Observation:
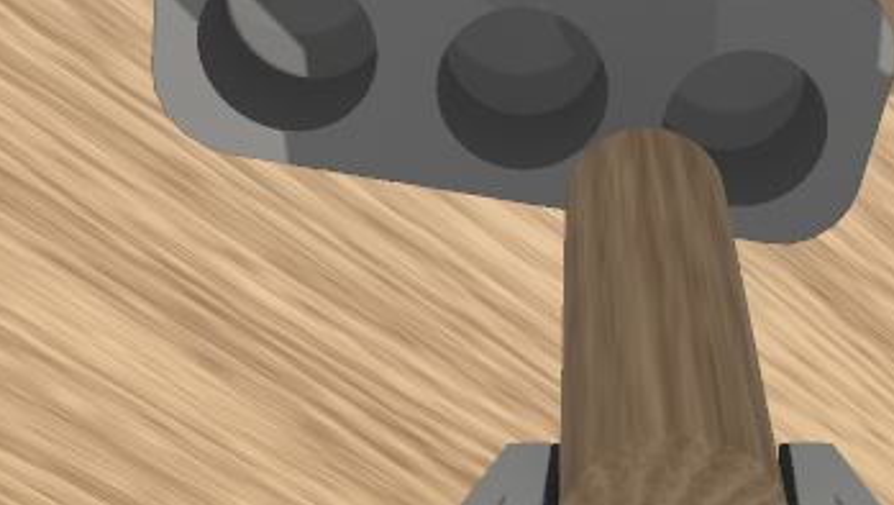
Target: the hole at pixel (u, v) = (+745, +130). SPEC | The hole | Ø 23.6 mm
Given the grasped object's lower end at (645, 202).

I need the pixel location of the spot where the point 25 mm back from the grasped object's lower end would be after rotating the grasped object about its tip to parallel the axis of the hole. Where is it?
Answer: (659, 294)
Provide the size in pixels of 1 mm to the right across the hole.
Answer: 7.1
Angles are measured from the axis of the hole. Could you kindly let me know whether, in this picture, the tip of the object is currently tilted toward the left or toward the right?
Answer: The tip is tilted toward the right.
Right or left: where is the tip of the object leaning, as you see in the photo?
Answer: right
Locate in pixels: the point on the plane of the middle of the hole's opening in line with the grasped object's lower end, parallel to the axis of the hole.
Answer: (636, 143)
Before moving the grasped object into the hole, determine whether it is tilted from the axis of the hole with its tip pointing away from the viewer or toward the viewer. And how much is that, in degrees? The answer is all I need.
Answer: toward, 0.1°
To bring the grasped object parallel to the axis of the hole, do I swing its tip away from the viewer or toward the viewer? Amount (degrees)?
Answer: away, 0.1°
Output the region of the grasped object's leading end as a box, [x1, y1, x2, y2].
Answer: [565, 128, 724, 273]
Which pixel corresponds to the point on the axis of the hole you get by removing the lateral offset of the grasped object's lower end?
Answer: (763, 188)
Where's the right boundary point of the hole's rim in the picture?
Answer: (826, 110)
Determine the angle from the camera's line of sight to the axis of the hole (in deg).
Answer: 23.4°
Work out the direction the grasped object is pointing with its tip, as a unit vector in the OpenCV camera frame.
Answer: [-0.05, -0.52, 0.85]
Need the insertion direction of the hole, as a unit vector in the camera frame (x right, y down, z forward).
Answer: [-0.08, -0.51, 0.86]
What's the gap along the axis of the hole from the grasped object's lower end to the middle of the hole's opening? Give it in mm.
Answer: 19.6 mm
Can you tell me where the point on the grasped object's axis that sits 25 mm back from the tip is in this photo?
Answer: (653, 296)
